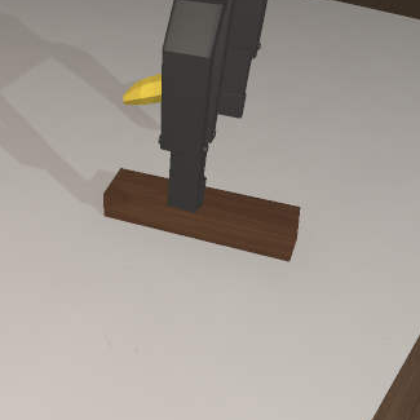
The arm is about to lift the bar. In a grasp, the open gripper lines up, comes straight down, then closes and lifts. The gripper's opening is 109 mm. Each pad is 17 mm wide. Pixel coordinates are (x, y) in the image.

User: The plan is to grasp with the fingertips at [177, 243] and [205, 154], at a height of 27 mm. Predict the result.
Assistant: The fingers miss it, and close on air.
